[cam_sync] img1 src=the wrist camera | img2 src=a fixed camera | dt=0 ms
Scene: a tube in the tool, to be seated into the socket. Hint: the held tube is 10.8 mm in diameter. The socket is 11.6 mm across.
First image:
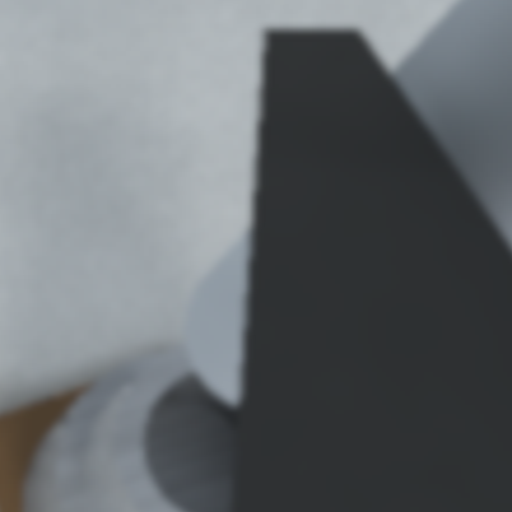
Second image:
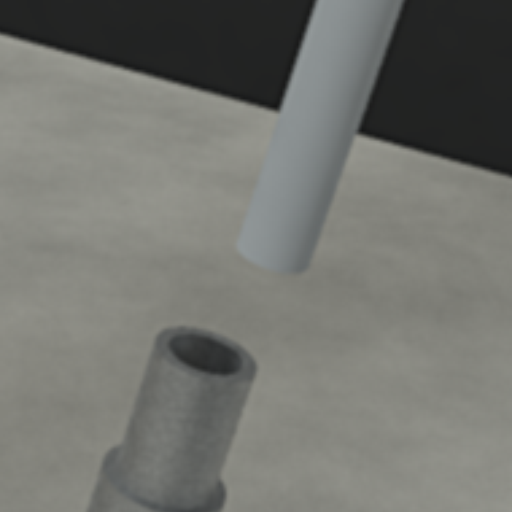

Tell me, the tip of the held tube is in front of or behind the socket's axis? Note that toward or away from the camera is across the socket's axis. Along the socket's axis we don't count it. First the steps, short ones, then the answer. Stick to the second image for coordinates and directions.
Tip at (272, 254), socket at (206, 354)
Gap along the axis ≈ 20.1 mm
Pushed straight in, it lands at (232, 373)
Its miss has a component of 9.5 px toward the viewer
Scale that way ≈ 3.06 px/mm
Offset = 9.5 / 3.06 = 3.1 mm
=> in front

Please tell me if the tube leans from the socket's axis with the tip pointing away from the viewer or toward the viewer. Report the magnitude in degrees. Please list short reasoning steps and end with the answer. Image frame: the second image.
Tip at (272, 254)
30 mm back along its center line: (338, 62)
If it were straight, that would be at (338, 62)
The difference has a component of 0.0 px away from the viewer
At about 2.21 px/mm, that's 0.0 / 2.21 = 0.0 mm
Its back end leans asin(0.0 / 30) = 0° that way
=> 0°
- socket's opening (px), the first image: (222, 445)
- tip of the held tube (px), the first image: (265, 331)
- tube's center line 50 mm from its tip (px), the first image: (432, 188)
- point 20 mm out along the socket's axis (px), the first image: (268, 413)
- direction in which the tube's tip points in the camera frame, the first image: [0.00, 0.24, 0.97]
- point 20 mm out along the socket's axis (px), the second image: (245, 237)
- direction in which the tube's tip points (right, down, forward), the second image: [-0.24, 0.87, 0.43]
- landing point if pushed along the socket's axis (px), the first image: (219, 370)

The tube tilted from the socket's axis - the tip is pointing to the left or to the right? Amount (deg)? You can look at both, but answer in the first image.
0°
